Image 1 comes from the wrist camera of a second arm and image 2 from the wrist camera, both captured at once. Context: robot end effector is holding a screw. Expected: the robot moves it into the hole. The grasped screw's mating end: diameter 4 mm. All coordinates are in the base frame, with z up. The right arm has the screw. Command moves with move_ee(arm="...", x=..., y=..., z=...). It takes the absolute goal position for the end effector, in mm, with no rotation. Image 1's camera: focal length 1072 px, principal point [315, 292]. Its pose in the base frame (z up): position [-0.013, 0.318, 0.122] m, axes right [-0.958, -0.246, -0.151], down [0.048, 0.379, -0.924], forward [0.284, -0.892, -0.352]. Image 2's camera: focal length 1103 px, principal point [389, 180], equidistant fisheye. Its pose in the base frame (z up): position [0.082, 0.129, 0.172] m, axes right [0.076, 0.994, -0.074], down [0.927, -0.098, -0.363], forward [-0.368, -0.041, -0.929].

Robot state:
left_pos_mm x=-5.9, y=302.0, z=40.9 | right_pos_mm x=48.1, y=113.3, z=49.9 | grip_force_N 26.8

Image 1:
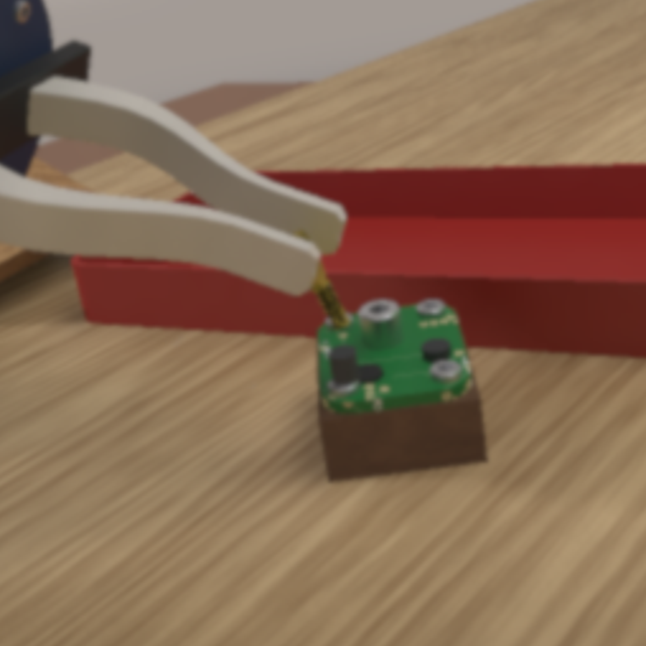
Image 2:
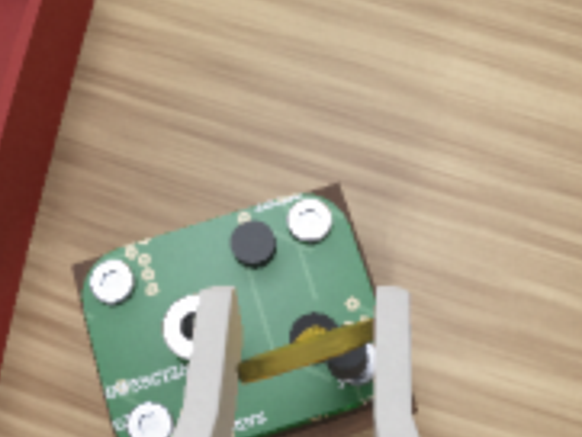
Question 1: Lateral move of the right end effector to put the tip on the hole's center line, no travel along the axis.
move_ee(arm="right", x=43.7, y=96.5, z=51.1)
